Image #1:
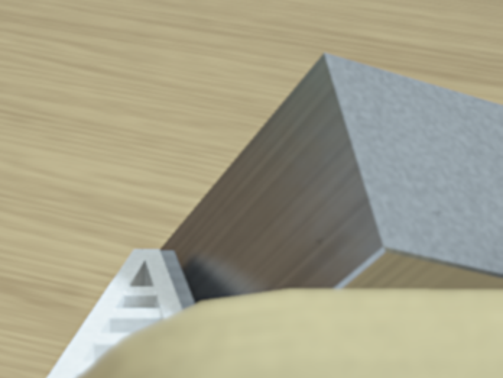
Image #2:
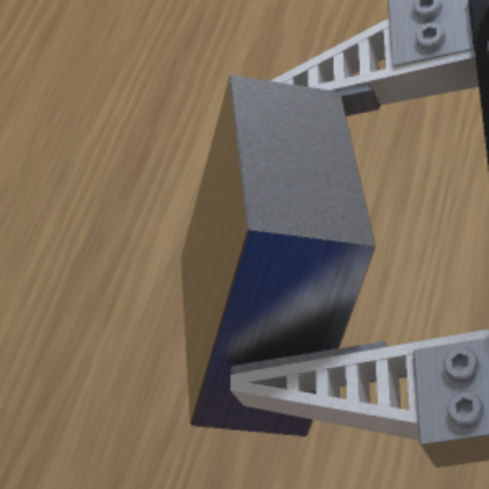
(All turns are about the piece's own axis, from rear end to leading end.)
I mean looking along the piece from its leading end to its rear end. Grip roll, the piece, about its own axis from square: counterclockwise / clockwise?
Counterclockwise

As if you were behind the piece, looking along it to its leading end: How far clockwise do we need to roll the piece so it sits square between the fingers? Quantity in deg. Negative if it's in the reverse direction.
-20
